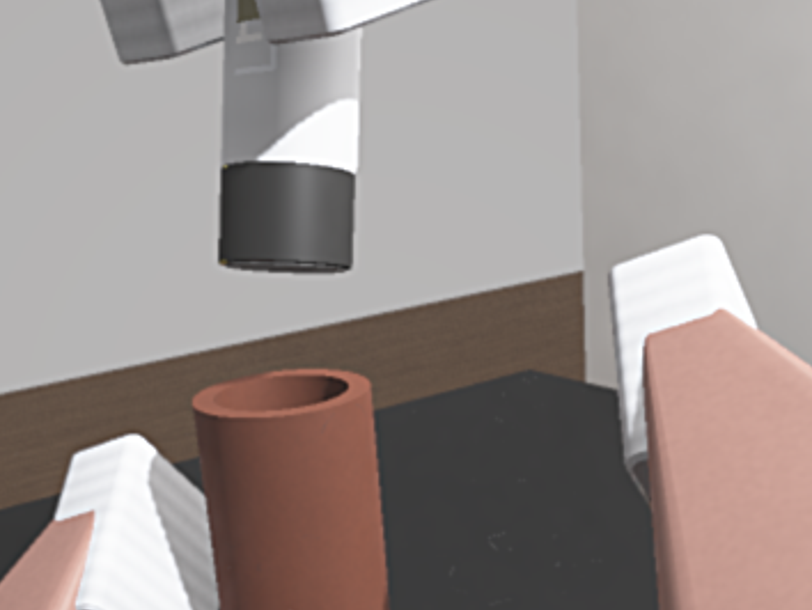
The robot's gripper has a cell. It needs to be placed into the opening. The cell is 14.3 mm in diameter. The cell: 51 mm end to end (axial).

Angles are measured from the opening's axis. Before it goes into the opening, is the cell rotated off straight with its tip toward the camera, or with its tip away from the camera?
It's rotated with its tip toward the camera.
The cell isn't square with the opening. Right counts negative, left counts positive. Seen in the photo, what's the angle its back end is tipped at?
-8°
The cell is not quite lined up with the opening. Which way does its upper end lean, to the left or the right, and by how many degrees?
To the right, 8°
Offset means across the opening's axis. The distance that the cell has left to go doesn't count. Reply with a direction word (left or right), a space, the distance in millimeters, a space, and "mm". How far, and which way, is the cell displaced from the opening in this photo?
right 1.8 mm
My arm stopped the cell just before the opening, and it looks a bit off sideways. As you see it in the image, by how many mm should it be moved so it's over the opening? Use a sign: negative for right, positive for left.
+1.8 mm
